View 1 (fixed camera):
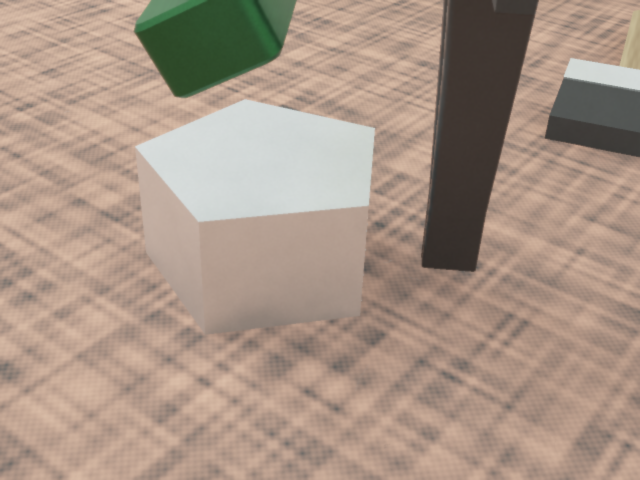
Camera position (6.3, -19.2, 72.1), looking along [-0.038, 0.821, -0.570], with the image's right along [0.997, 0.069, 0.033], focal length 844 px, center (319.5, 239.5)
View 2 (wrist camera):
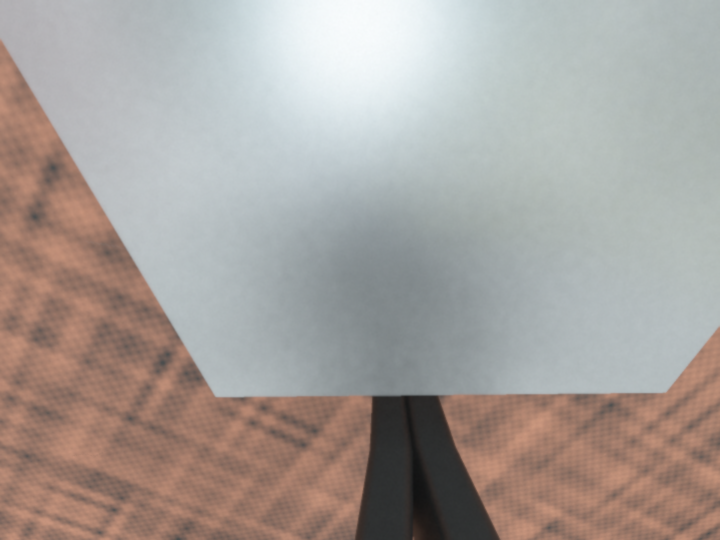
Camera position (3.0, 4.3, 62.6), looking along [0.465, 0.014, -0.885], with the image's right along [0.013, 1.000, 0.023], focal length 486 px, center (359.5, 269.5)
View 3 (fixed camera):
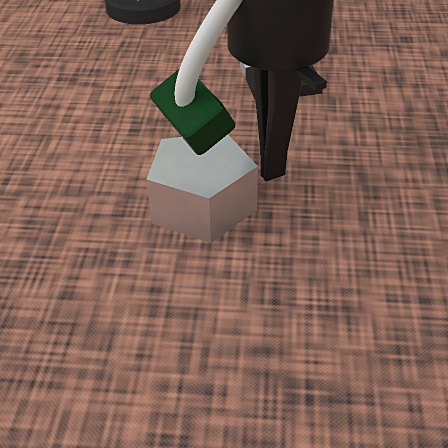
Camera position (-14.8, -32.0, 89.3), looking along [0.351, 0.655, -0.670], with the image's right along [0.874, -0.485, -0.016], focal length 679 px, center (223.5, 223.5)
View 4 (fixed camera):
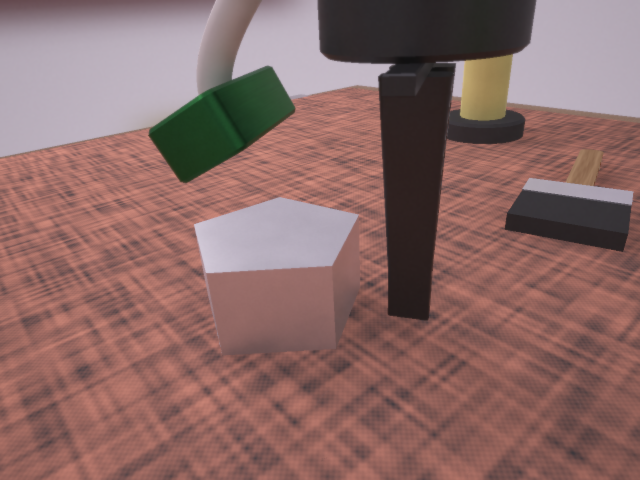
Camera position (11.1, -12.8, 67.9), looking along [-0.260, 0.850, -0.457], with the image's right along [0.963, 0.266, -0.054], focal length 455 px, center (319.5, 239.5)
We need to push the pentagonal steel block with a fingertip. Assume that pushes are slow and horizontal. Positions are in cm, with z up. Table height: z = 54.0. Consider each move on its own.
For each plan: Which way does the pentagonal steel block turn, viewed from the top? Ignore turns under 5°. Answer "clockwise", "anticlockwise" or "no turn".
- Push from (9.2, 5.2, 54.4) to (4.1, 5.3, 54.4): no turn
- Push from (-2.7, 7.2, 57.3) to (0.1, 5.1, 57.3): anticlockwise
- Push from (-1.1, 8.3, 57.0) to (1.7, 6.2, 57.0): no turn
